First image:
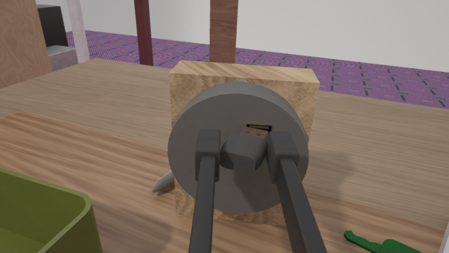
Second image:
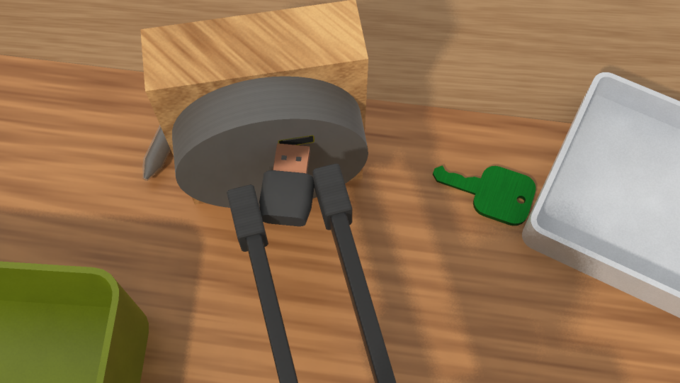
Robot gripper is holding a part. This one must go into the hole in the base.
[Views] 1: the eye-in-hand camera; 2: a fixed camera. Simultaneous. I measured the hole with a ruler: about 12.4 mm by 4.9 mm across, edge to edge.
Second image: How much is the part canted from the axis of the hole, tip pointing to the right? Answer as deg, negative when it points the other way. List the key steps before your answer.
Tip at (293, 147)
20 mm back along its center line: (286, 197)
If it were straight, that would be at (301, 197)
The difference has a component of 15.1 px to the left
At about 2.83 px/mm, that's 15.1 / 2.83 = 5.3 mm
Its back end leans asin(5.3 / 20) = 15° that way, so its tip points to the right
So: +15
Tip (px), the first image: (256, 132)
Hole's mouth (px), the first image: (258, 129)
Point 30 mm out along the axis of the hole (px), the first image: (258, 163)
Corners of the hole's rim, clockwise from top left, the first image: (246, 123), (271, 125), (270, 134), (245, 132)
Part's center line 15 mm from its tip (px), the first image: (246, 146)
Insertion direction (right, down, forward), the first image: [0.10, -0.45, 0.89]
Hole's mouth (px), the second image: (296, 141)
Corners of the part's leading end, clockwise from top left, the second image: (276, 142), (309, 145), (310, 151), (277, 148)
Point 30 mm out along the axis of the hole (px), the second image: (308, 216)
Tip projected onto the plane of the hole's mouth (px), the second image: (293, 143)
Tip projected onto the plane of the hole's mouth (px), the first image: (256, 130)
